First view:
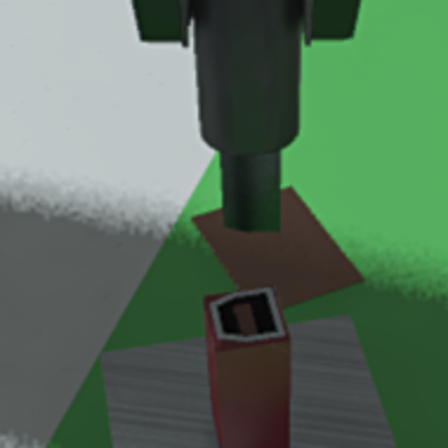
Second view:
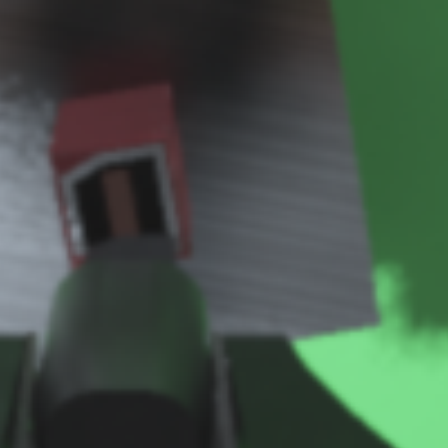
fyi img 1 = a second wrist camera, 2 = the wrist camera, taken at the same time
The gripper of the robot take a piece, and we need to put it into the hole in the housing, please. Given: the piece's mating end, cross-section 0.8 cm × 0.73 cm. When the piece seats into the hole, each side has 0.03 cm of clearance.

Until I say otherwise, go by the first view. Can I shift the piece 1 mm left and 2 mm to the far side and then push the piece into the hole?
No. Roll the piece 10° counterclockwise, as seen from its tail end. Then make that move, and guide it straight in.
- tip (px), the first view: (251, 213)
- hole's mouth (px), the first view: (245, 315)
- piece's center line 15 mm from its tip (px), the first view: (249, 105)
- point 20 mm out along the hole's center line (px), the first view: (242, 199)
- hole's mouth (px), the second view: (120, 207)
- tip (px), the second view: (130, 282)
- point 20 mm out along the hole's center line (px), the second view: (115, 264)
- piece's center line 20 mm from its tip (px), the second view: (126, 356)
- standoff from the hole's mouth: 19 mm
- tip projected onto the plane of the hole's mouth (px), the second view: (133, 226)
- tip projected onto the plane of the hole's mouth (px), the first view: (254, 324)

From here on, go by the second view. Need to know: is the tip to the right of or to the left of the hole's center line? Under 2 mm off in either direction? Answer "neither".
neither

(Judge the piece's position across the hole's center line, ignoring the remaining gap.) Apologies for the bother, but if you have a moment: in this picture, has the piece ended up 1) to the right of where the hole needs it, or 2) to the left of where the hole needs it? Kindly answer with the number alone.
1
